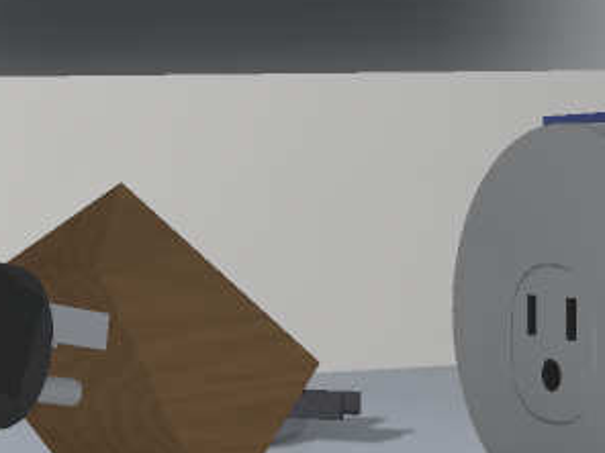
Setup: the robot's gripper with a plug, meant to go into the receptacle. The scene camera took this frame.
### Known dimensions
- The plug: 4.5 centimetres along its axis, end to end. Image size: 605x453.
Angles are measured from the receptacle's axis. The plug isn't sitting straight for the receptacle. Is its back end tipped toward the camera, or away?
Toward
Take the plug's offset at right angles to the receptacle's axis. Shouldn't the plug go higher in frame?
No
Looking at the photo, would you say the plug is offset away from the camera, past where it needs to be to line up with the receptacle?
Yes
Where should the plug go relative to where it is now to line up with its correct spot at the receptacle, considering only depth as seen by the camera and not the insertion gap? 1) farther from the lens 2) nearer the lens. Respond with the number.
2
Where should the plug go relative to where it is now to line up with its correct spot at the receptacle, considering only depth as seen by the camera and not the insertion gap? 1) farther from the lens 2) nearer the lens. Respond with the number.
2
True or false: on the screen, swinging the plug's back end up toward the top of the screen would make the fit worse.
True
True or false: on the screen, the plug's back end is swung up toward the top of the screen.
True
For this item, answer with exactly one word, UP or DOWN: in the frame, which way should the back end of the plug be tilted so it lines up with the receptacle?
DOWN
